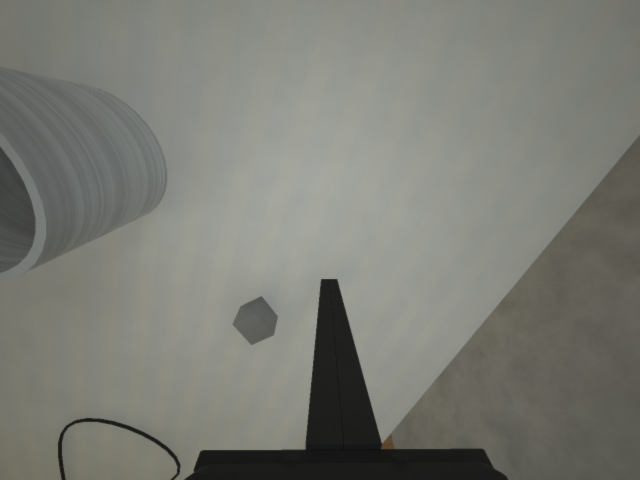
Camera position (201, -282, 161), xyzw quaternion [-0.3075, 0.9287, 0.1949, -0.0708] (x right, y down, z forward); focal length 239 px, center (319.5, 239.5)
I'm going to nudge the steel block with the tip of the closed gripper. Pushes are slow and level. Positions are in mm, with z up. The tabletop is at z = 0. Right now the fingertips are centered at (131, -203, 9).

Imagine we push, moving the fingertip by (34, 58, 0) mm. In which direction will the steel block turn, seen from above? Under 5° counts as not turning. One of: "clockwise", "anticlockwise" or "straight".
anticlockwise

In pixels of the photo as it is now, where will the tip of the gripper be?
(251, 313)
